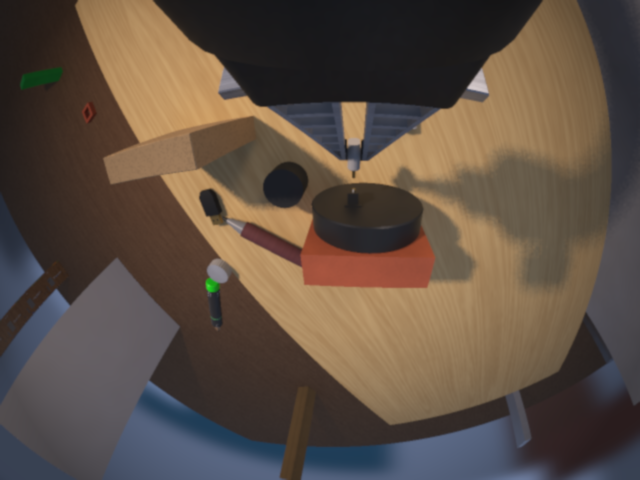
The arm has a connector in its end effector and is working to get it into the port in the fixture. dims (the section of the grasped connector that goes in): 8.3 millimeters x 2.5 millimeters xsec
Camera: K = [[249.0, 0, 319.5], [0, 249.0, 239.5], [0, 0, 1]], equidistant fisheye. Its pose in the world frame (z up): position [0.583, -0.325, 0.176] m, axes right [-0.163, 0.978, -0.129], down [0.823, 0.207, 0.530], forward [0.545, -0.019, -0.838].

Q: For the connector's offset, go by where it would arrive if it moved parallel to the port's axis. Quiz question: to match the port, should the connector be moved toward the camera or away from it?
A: Toward it

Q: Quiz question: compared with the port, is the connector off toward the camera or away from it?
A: Away from it

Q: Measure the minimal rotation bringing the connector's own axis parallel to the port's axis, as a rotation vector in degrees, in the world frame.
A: [3, -13, 1]

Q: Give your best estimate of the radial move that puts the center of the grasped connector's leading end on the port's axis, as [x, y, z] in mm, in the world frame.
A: [0.1, -0.4, 4.5]

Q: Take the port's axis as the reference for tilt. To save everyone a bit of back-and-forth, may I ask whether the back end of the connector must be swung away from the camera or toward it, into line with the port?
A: Away

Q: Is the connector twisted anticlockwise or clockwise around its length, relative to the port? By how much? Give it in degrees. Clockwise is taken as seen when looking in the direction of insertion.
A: Unclear from this view: somewhere between 35.0 deg clockwise and 4.0 deg anticlockwise. I'd look again from closer, or from another side.

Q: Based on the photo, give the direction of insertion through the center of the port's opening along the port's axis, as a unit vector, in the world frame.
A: [0.98, 0.22, 0.00]

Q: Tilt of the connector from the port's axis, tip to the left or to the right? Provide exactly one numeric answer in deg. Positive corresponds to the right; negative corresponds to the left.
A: -1.0

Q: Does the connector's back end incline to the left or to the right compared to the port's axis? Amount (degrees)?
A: 1.0 deg right

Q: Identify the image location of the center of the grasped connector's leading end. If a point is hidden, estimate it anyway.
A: (353, 175)

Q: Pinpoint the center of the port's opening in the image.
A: (353, 190)

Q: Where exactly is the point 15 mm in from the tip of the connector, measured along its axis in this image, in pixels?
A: (354, 156)

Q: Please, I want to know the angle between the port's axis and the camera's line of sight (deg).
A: 69.4

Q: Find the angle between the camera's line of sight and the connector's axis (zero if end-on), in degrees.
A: 59.0

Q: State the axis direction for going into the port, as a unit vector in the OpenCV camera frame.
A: [0.05, 0.85, 0.53]

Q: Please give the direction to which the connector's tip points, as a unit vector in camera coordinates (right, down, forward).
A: [0.06, 0.70, 0.71]

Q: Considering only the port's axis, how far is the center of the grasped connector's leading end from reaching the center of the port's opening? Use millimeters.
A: 9.2 mm

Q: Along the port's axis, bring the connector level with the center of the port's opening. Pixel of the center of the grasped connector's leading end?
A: (353, 187)
